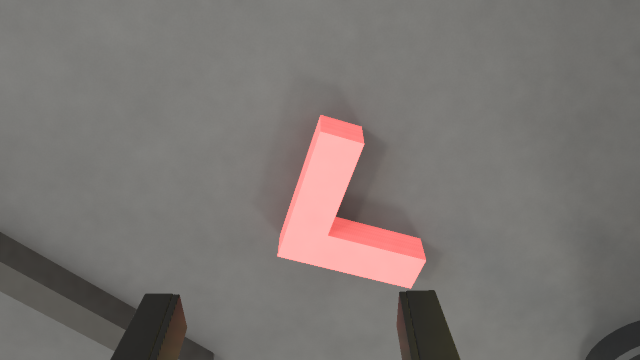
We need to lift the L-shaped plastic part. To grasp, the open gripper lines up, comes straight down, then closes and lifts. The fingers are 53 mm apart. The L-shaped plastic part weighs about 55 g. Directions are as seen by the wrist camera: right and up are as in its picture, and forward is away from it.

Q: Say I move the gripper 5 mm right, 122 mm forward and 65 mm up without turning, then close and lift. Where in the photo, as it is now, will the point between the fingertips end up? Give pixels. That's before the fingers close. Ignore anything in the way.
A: [314, 113]

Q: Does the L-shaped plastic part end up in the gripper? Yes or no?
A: No

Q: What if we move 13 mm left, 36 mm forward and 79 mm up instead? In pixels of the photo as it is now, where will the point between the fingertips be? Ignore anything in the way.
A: [255, 32]

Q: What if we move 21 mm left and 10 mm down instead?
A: [203, 351]

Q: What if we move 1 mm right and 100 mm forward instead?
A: [306, 251]

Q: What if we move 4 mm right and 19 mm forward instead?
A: [309, 292]

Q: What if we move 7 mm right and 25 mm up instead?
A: [318, 210]

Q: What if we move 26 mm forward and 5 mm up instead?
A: [295, 269]

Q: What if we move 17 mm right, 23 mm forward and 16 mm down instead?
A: [351, 342]
